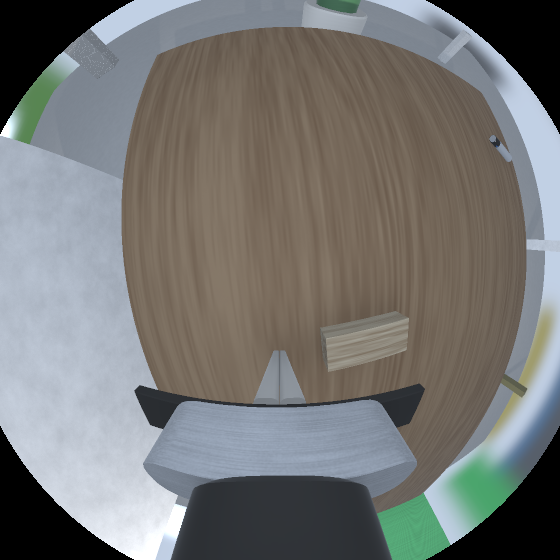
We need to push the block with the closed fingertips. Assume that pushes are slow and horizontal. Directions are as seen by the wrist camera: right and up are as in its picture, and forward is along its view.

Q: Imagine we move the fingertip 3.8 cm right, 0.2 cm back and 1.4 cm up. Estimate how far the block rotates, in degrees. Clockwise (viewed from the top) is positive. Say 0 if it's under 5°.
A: 11
